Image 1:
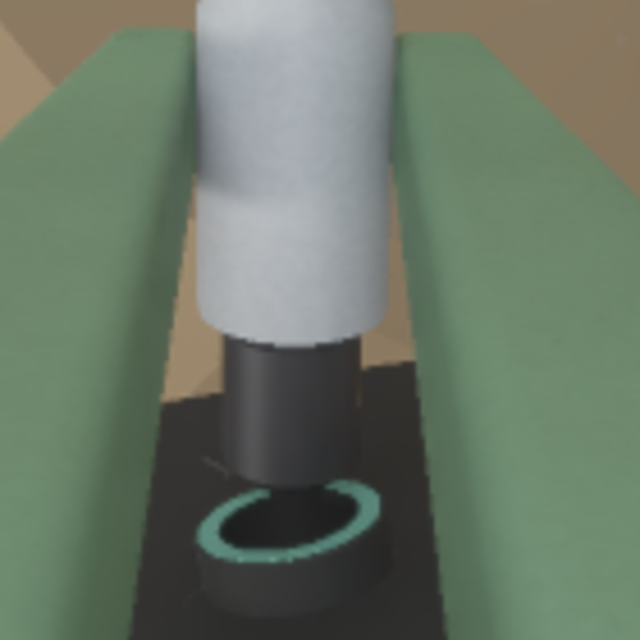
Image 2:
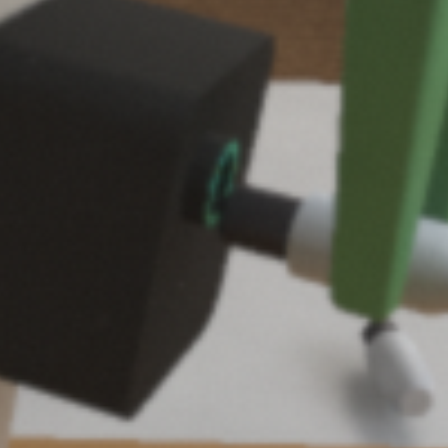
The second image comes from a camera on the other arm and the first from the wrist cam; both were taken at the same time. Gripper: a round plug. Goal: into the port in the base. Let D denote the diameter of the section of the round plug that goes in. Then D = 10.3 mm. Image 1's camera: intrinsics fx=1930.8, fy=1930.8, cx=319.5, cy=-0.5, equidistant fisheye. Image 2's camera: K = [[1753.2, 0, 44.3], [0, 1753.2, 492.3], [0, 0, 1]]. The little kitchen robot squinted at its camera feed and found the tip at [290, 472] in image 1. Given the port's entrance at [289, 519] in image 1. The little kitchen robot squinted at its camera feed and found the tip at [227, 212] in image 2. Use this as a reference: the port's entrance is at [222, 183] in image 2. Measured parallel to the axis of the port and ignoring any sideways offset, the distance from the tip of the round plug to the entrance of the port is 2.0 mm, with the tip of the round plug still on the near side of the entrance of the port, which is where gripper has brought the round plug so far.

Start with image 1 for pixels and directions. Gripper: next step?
Swing the round plug's rear end 10.8° left and 6.5° farther from the camera, pivoting on its tip. Shift the round plug 1 mm left and 4 mm closer to the camera. Then slide it straight in.
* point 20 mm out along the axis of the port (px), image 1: [236, 269]
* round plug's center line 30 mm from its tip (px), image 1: [295, 97]
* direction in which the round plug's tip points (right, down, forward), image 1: [-0.02, 0.97, 0.25]
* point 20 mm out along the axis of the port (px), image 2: [342, 218]
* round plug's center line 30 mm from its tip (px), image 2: [401, 260]
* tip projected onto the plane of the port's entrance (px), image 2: [216, 209]
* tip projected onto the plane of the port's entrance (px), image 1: [295, 495]
